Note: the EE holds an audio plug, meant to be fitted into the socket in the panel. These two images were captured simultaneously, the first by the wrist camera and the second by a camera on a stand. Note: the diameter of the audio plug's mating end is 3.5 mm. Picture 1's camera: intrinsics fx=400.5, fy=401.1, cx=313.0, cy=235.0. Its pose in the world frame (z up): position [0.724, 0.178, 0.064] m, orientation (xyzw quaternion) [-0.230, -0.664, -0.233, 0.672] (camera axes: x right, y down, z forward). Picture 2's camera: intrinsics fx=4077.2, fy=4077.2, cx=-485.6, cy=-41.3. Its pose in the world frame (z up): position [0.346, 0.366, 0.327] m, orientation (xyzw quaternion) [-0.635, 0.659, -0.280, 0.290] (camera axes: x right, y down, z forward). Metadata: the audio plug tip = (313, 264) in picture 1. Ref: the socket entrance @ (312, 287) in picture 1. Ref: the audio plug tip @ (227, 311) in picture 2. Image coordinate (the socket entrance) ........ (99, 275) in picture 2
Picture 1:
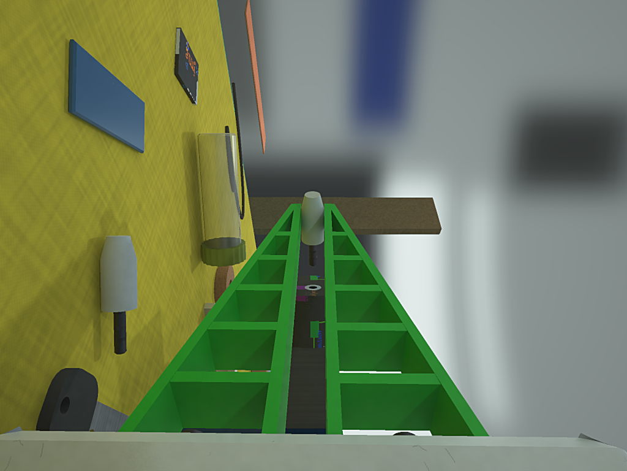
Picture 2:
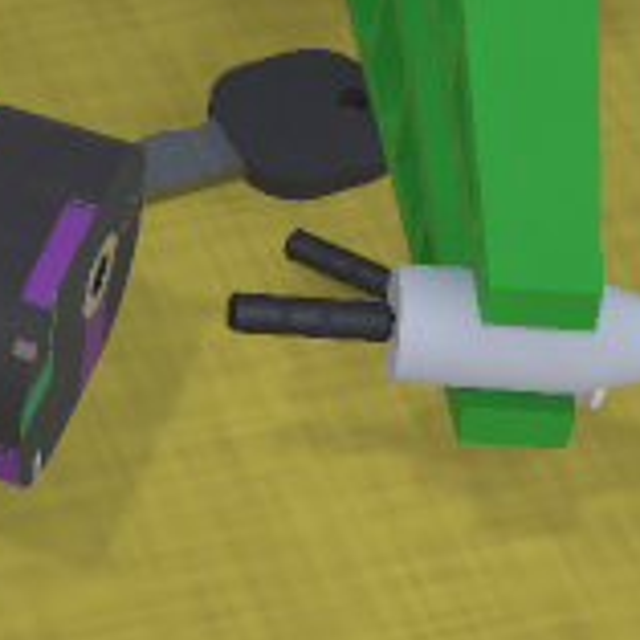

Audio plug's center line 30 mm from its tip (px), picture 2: (581, 335)
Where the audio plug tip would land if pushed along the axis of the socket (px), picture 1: (312, 287)
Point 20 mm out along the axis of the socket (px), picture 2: (321, 346)
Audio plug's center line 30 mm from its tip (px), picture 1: (312, 208)
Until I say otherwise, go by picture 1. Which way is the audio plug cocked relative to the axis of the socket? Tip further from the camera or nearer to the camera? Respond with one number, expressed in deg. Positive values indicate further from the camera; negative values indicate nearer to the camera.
20
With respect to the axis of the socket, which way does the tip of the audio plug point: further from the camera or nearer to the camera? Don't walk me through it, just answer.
Further
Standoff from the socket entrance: 11.5 mm
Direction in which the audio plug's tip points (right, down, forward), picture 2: [-0.99, -0.06, 0.09]
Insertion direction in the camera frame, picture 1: [0.00, 0.98, 0.19]
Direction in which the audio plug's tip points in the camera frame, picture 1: [0.01, 0.86, 0.51]
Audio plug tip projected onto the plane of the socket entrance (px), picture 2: (101, 272)
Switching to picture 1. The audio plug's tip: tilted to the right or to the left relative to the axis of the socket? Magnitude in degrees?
Right, 1 deg
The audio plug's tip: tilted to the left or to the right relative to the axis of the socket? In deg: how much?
Right, 1 deg
